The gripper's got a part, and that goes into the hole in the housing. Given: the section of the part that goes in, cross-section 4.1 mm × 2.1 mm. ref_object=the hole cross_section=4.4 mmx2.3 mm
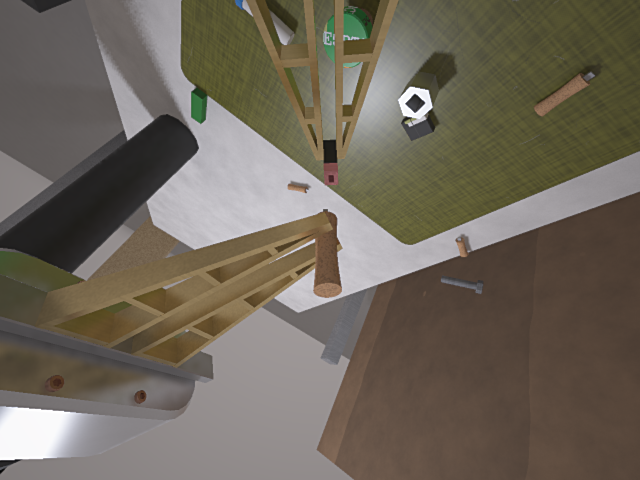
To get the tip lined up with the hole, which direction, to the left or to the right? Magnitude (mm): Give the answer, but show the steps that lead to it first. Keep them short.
Tip at (325, 212), hole at (331, 178)
Gap along the axis ≈ 18.1 mm
Pushed straight in, it lands at (324, 182)
Its miss has a component of 6.9 px to the left
Scale that way ≈ 2.2 px/mm
Offset = 6.9 / 2.2 = 3.1 mm
Answer: 3.1 mm right
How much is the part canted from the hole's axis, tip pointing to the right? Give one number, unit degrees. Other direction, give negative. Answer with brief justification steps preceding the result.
Tip at (325, 212)
30 mm back along its center line: (327, 274)
If it were straight, that would be at (326, 275)
The difference has a component of 0.8 px to the right
At about 2.8 px/mm, that's 0.8 / 2.8 = 0.3 mm
Its back end leans asin(0.3 / 30) = 1° that way, so its tip points to the left
Answer: -1
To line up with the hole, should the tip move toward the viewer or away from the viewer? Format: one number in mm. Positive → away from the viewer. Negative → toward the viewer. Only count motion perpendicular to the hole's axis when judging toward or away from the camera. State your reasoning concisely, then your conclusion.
Tip at (325, 212), hole at (331, 178)
Gap along the axis ≈ 18.1 mm
Pushed straight in, it lands at (324, 182)
Its miss has a component of 3.6 px away from the viewer
Scale that way ≈ 1.67 px/mm
Offset = 3.6 / 1.67 = 2.2 mm
Answer: -2.2
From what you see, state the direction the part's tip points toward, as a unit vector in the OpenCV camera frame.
[-0.01, -0.80, 0.60]
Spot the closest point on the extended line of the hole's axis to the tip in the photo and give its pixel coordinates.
(332, 208)
